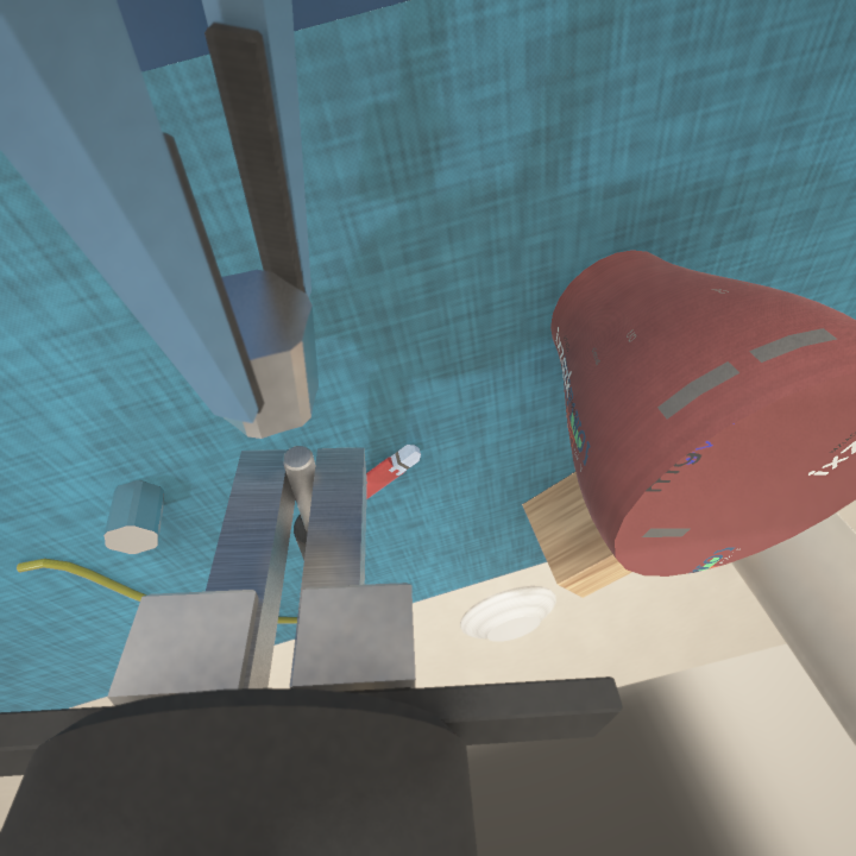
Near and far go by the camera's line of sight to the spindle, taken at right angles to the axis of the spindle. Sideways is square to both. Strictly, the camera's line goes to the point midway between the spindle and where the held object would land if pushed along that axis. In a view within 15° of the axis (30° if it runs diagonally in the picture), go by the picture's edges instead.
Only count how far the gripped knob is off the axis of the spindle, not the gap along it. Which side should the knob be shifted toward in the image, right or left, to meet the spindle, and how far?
Right, 2 mm

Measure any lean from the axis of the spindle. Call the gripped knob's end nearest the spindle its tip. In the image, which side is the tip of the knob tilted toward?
Left

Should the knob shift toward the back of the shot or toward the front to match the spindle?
Toward the back

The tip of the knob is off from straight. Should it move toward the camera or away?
toward
